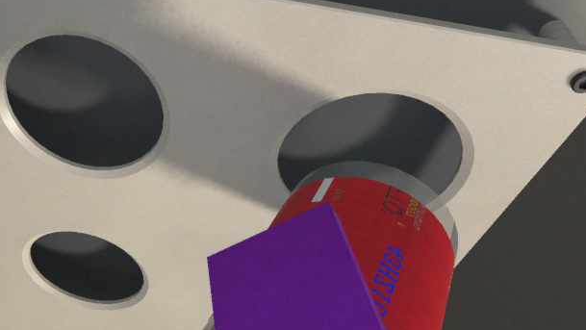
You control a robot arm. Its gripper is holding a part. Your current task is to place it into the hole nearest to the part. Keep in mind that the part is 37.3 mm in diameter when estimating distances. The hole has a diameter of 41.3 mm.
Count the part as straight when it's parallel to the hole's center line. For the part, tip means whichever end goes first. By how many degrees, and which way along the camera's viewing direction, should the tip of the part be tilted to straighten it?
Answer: 14° toward the camera
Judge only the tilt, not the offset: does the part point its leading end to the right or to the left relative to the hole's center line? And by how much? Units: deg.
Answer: right, 16°
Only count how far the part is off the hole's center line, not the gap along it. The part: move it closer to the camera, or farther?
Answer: Closer
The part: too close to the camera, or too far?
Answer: Too far
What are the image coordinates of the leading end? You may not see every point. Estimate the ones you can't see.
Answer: [366, 227]
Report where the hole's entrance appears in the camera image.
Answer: [365, 168]
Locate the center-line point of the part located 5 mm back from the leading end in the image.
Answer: [361, 240]
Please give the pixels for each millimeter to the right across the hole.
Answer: 4.5
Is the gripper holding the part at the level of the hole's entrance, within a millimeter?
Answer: no
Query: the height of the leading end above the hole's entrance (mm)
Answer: 12.8 mm
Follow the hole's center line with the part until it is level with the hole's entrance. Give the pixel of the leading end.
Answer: [362, 188]
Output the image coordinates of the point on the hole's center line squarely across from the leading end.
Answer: [369, 207]
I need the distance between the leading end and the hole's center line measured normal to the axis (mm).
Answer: 6.8 mm
